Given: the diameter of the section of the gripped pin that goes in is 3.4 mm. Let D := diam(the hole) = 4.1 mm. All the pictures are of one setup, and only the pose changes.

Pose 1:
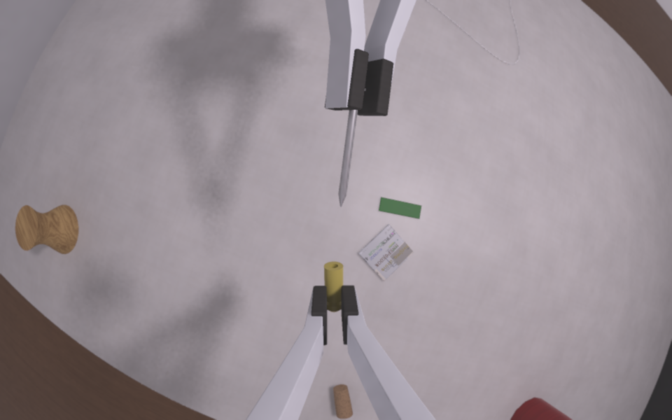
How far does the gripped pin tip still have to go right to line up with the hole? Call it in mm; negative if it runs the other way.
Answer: -3.2

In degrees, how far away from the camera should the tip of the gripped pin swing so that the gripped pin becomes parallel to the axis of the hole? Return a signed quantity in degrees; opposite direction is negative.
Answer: 5

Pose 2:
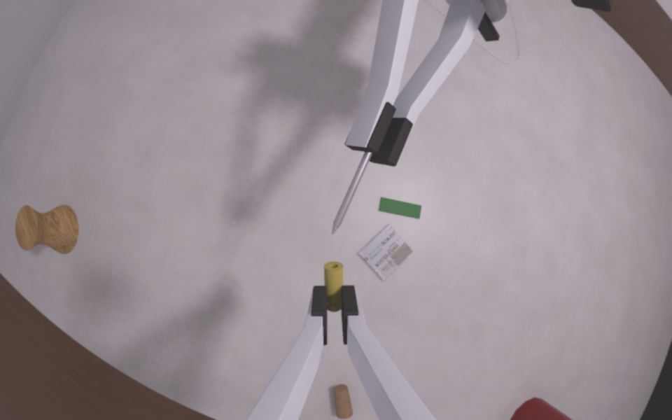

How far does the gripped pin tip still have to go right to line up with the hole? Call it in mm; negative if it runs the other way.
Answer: 0.5

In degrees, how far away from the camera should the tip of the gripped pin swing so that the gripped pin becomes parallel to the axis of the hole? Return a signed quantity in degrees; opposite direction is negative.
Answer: 18

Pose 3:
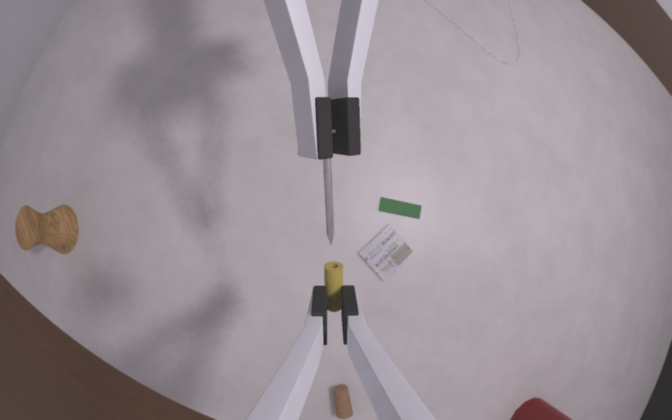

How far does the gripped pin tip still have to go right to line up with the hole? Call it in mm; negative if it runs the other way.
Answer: 1.0

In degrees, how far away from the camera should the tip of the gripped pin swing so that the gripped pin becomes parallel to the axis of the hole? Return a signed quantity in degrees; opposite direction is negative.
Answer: 0

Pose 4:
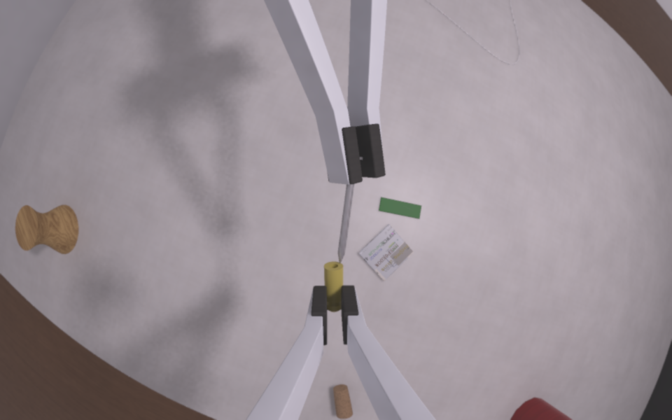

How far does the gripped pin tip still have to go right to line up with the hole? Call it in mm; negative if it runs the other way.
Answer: -2.8

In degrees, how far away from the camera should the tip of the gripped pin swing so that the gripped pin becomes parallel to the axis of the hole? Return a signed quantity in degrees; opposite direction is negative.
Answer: 6

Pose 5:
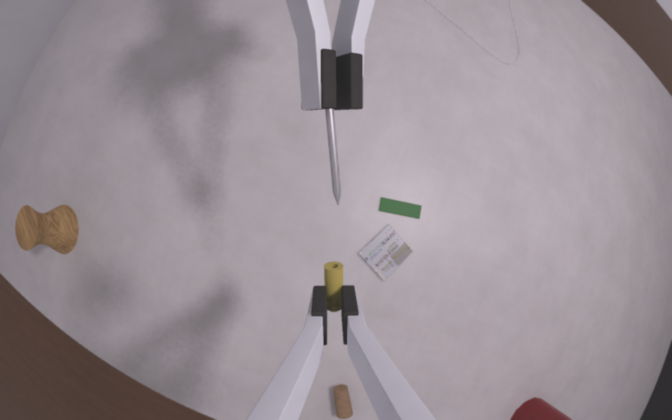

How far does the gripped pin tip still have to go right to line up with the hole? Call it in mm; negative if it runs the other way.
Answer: -2.1

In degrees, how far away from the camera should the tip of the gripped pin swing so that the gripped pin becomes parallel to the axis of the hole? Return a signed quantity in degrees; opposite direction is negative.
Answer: 7

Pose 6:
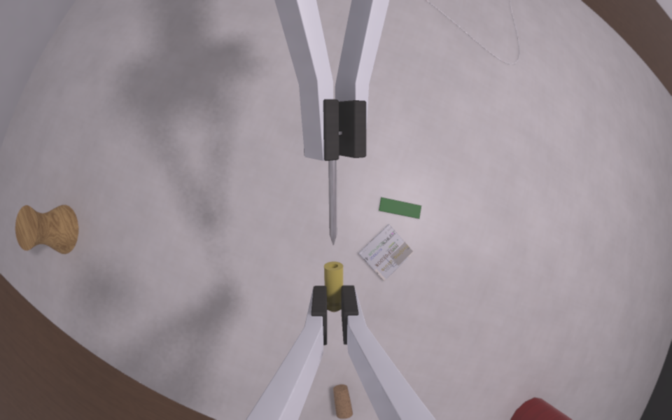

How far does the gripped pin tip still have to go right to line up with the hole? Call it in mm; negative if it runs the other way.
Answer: 0.0

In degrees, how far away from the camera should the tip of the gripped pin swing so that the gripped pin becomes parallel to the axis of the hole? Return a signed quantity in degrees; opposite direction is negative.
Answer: 0

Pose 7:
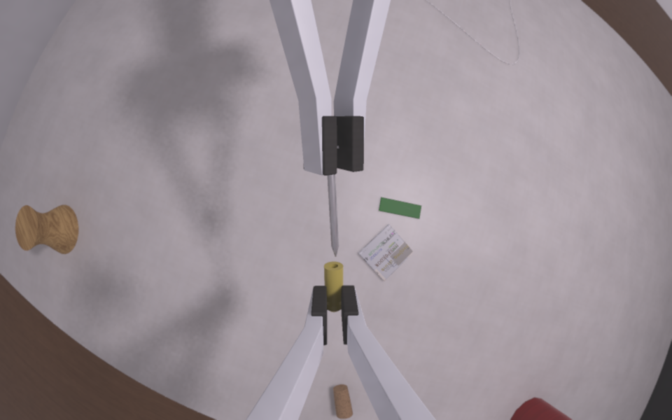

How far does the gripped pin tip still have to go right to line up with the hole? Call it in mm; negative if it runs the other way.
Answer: -1.0

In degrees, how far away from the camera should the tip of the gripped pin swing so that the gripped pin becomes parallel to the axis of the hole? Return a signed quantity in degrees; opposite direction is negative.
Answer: 4

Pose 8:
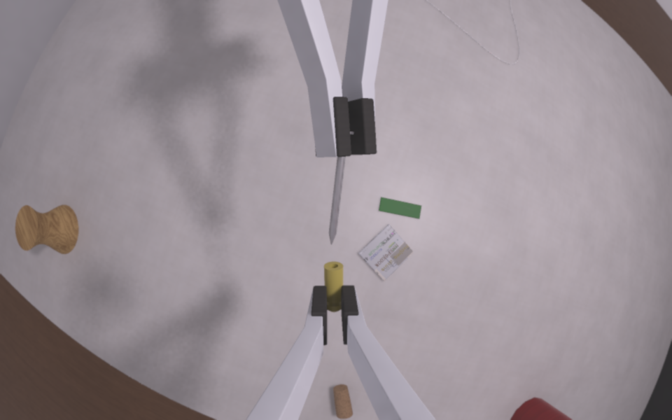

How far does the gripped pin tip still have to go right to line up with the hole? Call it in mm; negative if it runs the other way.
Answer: 0.9

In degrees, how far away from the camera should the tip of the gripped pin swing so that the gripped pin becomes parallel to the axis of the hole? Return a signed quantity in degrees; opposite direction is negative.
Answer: 2
